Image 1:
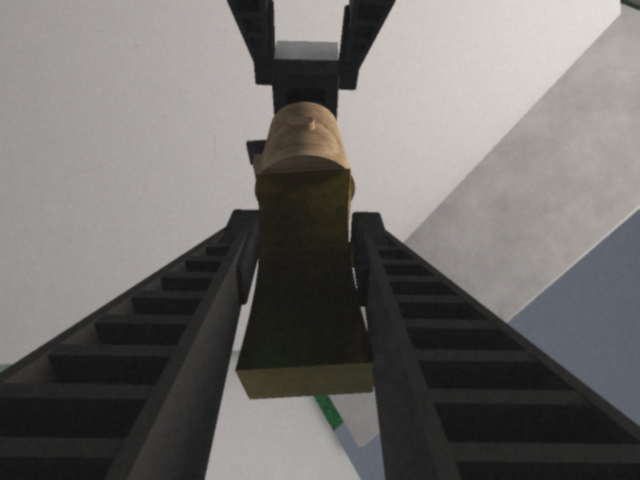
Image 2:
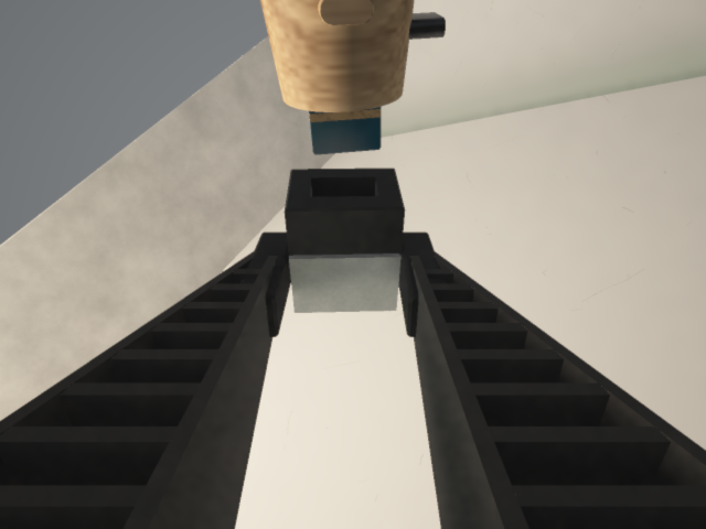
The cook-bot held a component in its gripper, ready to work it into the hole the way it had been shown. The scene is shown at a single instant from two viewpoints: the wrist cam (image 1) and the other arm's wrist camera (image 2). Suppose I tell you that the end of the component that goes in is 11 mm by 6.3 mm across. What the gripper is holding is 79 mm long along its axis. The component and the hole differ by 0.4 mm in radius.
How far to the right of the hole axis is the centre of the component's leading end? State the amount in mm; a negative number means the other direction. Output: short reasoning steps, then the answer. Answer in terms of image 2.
Tip at (345, 145), hole at (343, 186)
Gap along the axis ≈ 7.6 mm
Pushed straight in, it lands at (345, 186)
Its miss has a component of 1.7 px right
Scale that way ≈ 5.66 px/mm
Offset = 1.7 / 5.66 = 0.3 mm
So: +0.3
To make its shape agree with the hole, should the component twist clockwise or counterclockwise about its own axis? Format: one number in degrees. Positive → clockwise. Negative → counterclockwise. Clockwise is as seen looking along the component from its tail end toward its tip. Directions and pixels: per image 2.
+4
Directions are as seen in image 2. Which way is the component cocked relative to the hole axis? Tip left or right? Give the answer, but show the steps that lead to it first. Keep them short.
Tip at (345, 145)
10 mm back along its center line: (342, 83)
If it were straight, that would be at (345, 83)
The difference has a component of 2.8 px left
At about 6.52 px/mm, that's 2.8 / 6.52 = 0.4 mm
Its tail end leans asin(0.4 / 10) = 2° that way, so its tip points right
So: right
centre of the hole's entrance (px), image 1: (305, 99)
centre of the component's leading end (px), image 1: (303, 112)
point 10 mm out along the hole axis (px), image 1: (304, 117)
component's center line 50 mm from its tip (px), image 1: (306, 244)
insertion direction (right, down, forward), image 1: [0.00, -0.74, 0.68]
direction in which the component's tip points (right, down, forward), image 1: [-0.04, -0.75, 0.66]
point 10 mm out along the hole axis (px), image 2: (343, 131)
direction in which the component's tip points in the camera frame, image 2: [0.04, 0.81, 0.59]
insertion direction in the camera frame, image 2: [-0.01, 0.80, 0.61]
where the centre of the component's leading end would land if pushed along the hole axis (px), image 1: (304, 99)
